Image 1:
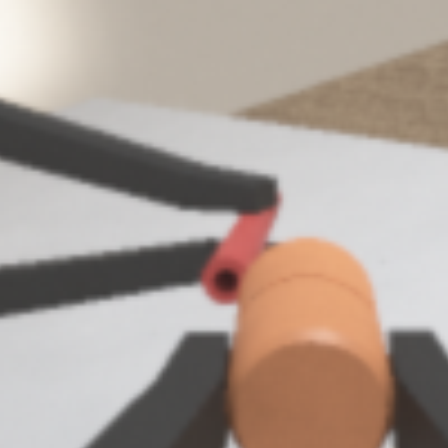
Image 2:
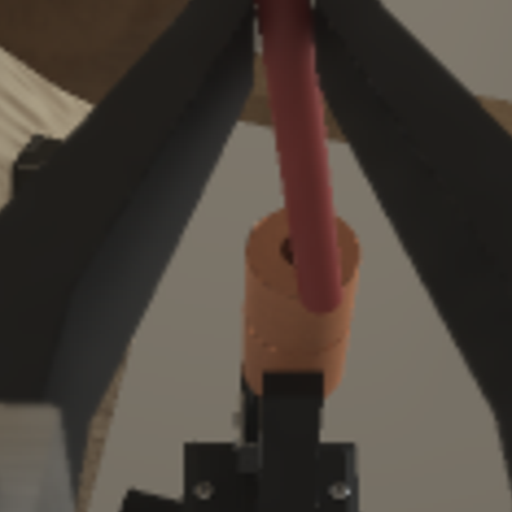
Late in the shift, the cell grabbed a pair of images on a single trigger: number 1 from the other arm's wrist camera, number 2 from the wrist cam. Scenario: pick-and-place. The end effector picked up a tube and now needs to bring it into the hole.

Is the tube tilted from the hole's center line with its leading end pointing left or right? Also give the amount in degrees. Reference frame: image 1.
2° left

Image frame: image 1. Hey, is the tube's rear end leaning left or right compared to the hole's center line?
Right

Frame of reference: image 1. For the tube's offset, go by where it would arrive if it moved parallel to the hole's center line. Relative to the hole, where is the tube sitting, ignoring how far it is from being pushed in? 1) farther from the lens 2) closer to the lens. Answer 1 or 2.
2

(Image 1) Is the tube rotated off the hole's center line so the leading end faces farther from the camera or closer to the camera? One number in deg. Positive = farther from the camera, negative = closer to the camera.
-7

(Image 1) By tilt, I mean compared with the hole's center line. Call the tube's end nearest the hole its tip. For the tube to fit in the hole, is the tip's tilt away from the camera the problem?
No

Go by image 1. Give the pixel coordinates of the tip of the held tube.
[226, 281]

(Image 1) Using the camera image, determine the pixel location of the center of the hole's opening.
[306, 302]

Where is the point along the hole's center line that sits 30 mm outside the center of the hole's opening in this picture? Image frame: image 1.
[304, 248]

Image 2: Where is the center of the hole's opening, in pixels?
[303, 249]

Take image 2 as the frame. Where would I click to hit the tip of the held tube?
[321, 296]

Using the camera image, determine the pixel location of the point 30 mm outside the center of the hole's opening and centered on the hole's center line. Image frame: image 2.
[313, 141]

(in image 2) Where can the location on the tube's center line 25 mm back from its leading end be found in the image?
[309, 205]

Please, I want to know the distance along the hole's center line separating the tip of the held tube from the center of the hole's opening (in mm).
3.3

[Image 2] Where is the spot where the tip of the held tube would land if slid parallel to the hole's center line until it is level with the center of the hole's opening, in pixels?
[320, 306]

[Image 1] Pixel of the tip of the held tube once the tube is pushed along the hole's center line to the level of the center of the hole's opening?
[224, 287]

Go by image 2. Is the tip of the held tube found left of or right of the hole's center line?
Right

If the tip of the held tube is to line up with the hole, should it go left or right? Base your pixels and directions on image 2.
Left

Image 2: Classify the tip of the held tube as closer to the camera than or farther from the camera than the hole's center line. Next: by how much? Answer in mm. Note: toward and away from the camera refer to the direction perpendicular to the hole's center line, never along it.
11.6 mm closer
